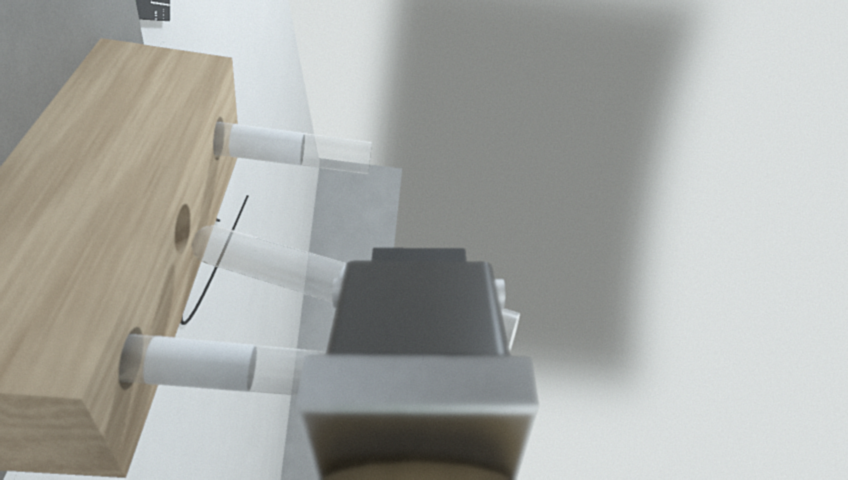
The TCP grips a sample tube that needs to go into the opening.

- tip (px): (196, 240)
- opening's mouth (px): (182, 229)
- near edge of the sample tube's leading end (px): (191, 239)
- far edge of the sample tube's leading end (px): (201, 241)
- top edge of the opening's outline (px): (186, 203)
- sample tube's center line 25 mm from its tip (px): (295, 269)
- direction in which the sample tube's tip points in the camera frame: [-0.94, -0.25, 0.24]
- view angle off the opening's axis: 74 degrees
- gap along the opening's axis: 3.5 mm
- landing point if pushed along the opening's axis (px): (180, 238)
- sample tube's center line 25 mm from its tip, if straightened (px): (309, 252)
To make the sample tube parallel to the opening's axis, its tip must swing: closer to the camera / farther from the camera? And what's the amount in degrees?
21 degrees closer
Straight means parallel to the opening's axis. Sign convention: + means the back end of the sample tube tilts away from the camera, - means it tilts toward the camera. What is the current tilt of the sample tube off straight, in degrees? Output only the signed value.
-21
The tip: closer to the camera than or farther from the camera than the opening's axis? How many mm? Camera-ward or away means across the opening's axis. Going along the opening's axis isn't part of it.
1.0 mm closer
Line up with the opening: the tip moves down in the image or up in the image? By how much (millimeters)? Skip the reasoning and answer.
2.1 mm up
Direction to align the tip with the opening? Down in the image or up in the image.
up
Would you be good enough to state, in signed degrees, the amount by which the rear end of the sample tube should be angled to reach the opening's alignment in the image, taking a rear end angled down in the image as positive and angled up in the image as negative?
-9°
